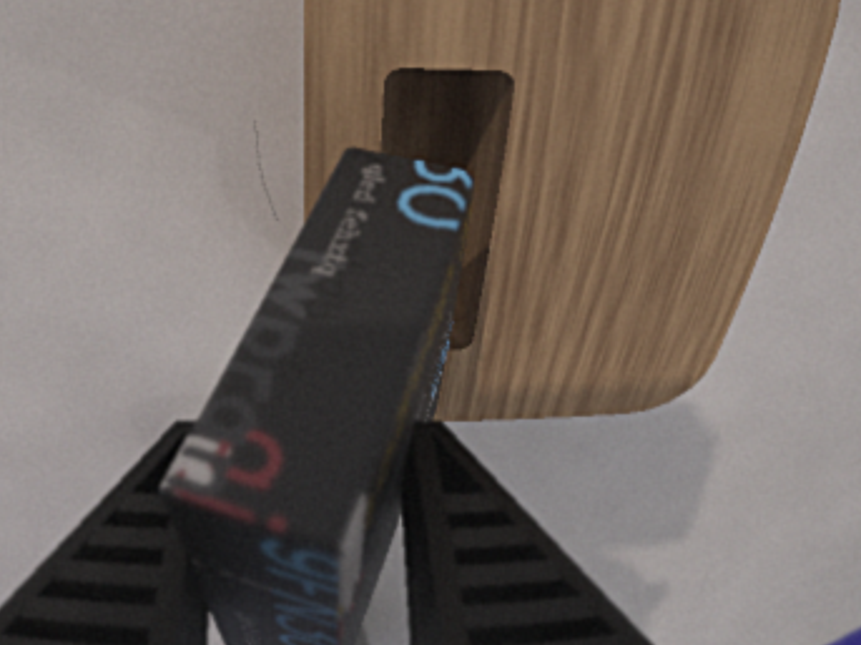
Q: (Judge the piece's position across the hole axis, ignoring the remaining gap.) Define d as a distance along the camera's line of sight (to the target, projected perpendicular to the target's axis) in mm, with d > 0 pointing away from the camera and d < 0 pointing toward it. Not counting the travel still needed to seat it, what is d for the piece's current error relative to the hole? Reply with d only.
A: 1.8

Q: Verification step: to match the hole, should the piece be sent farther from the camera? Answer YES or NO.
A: NO

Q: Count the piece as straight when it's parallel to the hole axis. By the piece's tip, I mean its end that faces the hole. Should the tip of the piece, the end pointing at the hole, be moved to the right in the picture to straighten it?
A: No

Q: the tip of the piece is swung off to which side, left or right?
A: right

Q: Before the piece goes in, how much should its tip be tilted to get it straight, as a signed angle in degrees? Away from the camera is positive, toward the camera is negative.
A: +3°

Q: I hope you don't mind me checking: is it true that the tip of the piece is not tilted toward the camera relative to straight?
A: No

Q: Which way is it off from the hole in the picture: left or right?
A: Left

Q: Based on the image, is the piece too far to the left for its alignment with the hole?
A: Yes

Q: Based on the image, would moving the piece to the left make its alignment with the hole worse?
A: Yes
